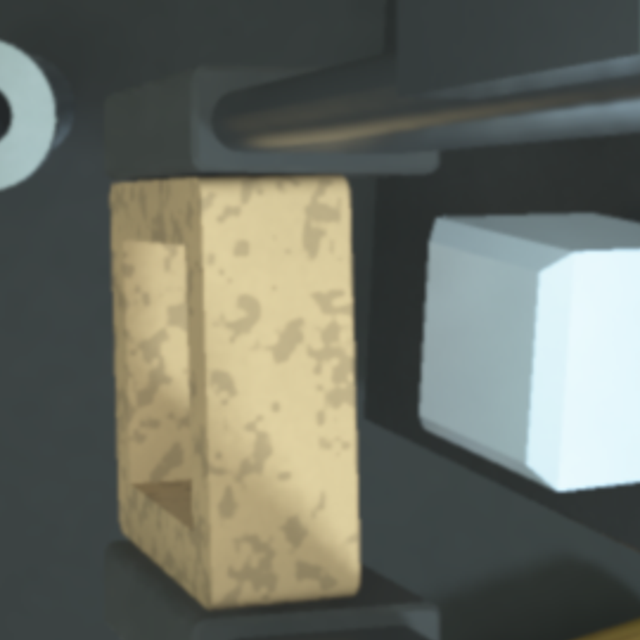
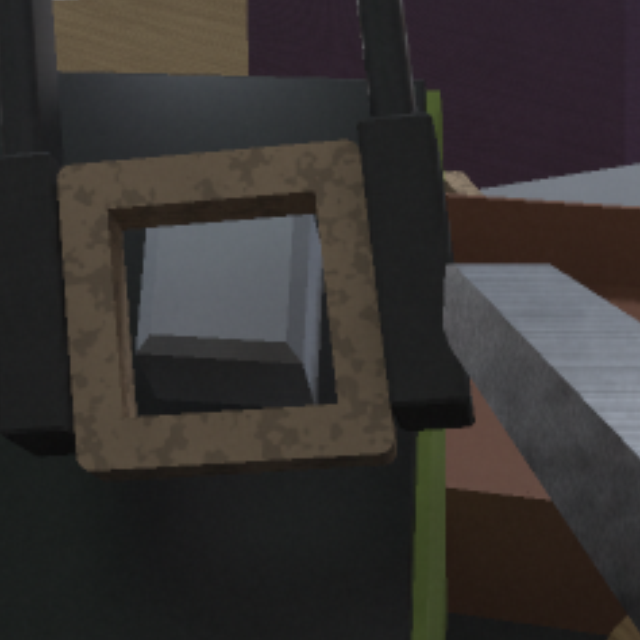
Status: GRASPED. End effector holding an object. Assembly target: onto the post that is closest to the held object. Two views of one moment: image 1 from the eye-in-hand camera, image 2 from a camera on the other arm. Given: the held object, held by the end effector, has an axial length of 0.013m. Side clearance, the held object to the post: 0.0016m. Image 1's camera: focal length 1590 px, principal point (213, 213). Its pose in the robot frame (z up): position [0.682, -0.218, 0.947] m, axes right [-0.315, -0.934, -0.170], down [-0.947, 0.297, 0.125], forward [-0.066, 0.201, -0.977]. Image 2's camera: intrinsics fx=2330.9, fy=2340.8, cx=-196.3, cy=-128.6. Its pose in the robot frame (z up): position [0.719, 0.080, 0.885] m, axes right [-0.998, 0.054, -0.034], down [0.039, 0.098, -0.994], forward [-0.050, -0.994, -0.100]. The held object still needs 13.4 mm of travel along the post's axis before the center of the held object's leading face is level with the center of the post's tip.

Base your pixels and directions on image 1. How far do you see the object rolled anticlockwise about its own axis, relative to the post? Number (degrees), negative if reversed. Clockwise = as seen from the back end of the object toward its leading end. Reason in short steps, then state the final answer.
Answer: Across its leading end, its midline runs from (283, 177) to (294, 555)
Matched to the post, that would run from (292, 179) to (285, 547)
So it's rolled about 8° anticlockwise
Final answer: 8
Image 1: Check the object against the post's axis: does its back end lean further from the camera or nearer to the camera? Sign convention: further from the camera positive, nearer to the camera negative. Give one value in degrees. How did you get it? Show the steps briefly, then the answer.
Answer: If it were straight, the object would be seen about 62° from end-on
It's seen about 72° from end-on
Its back end leans 72 - 62 = 10° further from the camera, so its leading end points nearer to the camera
Final answer: 10
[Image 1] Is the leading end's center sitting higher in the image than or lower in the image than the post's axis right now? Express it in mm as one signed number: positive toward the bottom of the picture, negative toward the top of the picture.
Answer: 0.4
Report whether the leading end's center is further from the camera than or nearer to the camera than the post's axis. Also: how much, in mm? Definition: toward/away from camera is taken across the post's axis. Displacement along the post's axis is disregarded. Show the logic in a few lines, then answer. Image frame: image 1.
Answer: Image 1: leading end at (289, 366), post at (475, 348)
Image 2: leading end at (230, 321), post at (222, 273)
Let g be the gap along the axis, d the offset away from image 1's camera, and s the offset downward in image 1
s ≈ 0.4 mm
In image 1 it looks 17.4 mm out along the axis: 0.82 g + 0.57 d = 17.4
In image 2 it looks -5.6 mm out along the axis: 0.36 g - 0.93 d - 0.11 s = -5.6
Solving: g = 13.4 mm, d = 11.2 mm
Final answer: Further, 11.2 mm
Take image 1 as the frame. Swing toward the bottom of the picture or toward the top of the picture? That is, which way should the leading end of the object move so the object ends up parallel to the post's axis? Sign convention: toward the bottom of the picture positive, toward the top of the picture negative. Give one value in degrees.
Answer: -1
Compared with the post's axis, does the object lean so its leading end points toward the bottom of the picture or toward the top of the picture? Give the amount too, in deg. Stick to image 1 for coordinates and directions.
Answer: Down, 1°
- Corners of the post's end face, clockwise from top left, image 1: (429, 241), (539, 272), (526, 464), (419, 415)
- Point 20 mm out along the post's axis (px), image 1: (283, 362)
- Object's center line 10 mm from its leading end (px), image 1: (186, 372)
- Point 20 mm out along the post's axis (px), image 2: (201, 215)
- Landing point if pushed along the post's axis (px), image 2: (242, 357)
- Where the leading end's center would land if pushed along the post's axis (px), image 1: (409, 357)
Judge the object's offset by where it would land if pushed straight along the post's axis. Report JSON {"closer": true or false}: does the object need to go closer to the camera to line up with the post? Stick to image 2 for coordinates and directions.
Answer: {"closer": false}
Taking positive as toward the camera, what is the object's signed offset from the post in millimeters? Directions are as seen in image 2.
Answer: +11.2 mm
